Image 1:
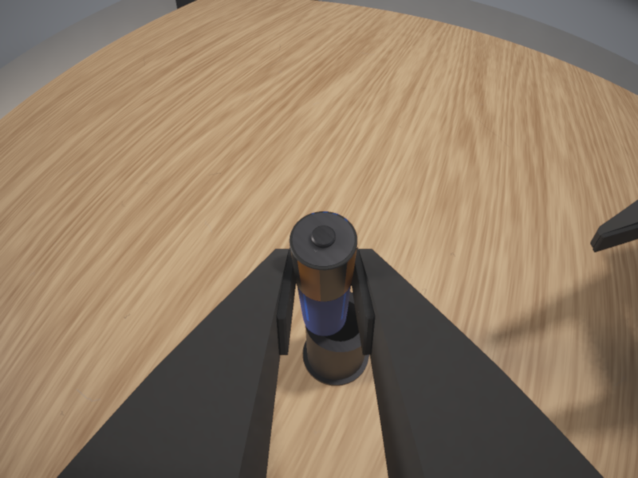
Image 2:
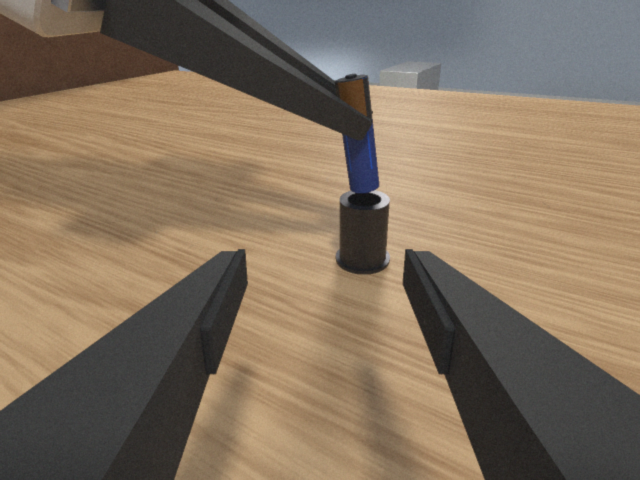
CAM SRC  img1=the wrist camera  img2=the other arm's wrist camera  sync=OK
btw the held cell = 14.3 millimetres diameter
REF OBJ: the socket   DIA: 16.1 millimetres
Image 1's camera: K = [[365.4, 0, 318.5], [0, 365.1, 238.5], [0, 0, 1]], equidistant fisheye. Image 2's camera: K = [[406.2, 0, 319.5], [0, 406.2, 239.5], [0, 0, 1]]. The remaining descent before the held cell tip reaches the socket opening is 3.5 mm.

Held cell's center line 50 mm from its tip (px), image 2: (351, 77)
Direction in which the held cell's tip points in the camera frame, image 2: [0.17, 0.87, 0.47]
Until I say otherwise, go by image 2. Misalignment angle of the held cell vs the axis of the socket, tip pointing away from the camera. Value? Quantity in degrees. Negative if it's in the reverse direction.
-1
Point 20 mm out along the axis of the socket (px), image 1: (343, 289)
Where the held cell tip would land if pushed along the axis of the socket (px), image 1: (324, 320)
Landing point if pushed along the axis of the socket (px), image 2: (364, 194)
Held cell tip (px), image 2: (364, 187)
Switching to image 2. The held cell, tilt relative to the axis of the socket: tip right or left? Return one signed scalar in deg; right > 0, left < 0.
8
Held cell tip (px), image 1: (324, 315)
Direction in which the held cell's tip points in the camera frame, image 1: [0.02, 0.51, 0.86]
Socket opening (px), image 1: (339, 319)
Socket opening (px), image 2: (364, 199)
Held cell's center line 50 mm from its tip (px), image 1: (323, 238)
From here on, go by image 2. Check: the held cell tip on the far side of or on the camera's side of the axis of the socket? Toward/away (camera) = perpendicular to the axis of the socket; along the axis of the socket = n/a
Far side
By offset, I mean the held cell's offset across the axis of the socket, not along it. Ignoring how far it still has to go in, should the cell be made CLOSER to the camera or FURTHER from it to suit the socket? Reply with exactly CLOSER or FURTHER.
CLOSER
